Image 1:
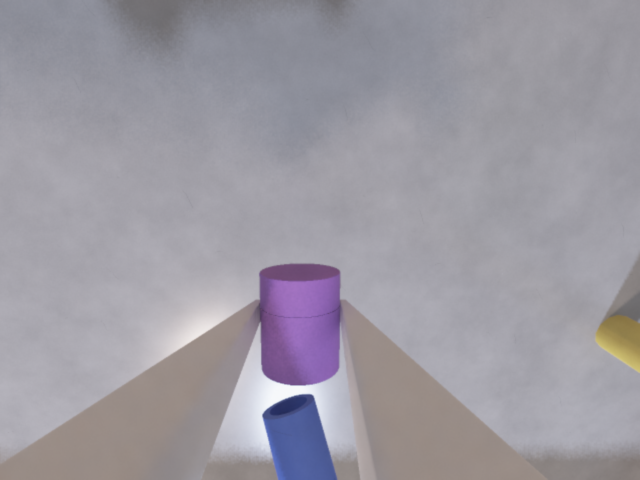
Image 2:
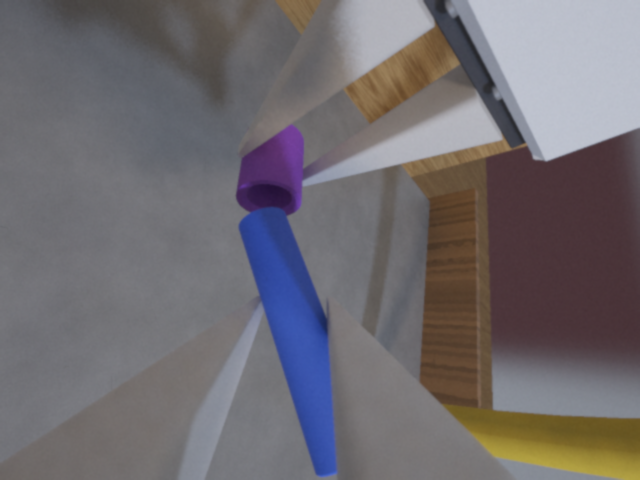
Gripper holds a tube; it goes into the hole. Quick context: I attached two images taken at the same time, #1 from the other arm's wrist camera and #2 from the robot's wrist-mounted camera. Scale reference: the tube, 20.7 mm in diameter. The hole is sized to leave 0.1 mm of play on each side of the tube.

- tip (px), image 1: x=288, y=405
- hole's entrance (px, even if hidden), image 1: x=300, y=363
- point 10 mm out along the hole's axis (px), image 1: x=300, y=388
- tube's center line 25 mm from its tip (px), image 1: x=306, y=473
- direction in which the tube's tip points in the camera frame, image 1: [-0.29, -0.95, 0.13]
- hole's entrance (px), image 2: x=268, y=200
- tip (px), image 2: x=262, y=221
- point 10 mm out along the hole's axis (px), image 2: x=267, y=219
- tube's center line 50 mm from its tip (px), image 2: x=302, y=335
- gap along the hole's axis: 14.9 mm
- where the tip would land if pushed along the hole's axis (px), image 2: x=265, y=193
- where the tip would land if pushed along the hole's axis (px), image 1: x=288, y=368
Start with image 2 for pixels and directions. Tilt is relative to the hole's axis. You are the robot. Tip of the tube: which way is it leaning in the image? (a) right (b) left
b
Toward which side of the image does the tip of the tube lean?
Left
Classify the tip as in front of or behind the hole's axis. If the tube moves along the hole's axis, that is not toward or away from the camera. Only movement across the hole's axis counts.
in front
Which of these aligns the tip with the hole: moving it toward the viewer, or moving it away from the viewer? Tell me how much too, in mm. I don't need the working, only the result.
away, 5.5 mm
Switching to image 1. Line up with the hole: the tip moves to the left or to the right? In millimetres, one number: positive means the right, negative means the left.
4.9
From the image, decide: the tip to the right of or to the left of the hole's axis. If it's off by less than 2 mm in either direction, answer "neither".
left
